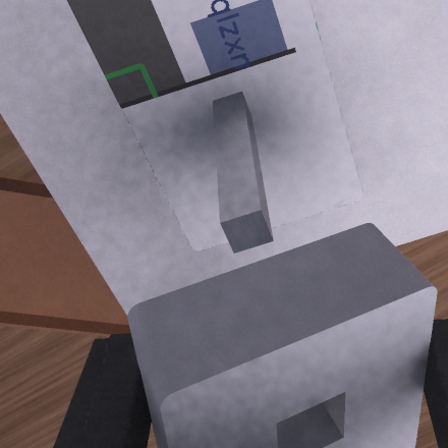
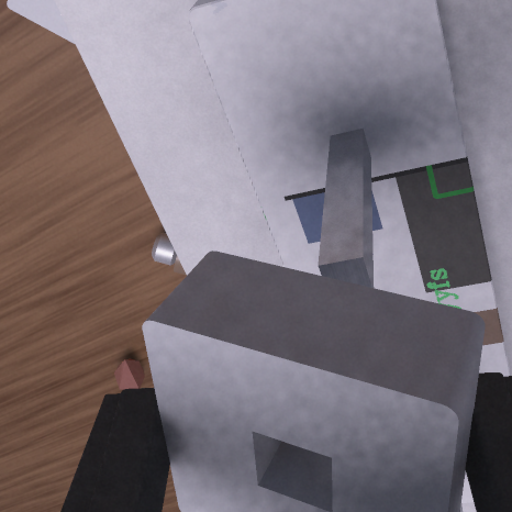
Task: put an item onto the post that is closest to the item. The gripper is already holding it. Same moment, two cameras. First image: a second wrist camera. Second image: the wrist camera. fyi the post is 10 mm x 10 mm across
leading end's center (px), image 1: [265, 350]
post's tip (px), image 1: [247, 232]
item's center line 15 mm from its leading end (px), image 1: [301, 412]
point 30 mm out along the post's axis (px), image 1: [258, 329]
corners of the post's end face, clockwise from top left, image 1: [219, 222], [261, 209], [273, 241], [233, 253]
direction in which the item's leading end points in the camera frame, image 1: [-0.44, -0.46, 0.77]
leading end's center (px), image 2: [336, 384]
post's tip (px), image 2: [346, 279]
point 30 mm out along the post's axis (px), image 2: [342, 384]
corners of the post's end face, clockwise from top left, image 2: [317, 265], [362, 257], [373, 292], [330, 300]
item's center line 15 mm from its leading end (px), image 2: [302, 452]
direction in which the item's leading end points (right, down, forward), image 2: [0.39, -0.47, 0.79]
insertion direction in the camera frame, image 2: [0.07, -0.51, 0.86]
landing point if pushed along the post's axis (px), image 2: [341, 268]
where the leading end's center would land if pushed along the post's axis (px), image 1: [252, 241]

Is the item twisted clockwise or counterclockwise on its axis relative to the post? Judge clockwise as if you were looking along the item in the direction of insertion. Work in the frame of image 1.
clockwise

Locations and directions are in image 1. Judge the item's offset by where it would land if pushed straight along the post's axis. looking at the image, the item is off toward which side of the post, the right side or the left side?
the right side

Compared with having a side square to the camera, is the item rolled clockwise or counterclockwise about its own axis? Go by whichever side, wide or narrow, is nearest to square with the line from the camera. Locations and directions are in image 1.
clockwise

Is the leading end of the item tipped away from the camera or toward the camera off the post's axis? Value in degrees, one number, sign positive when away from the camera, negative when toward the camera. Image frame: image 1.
-1

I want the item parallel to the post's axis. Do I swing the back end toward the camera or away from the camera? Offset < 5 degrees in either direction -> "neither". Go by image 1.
neither

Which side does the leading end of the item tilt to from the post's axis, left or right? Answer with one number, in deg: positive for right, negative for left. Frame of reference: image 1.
-19

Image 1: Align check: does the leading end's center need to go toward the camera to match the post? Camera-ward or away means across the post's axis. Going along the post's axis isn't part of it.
yes

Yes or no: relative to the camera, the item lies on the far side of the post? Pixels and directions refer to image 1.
Yes
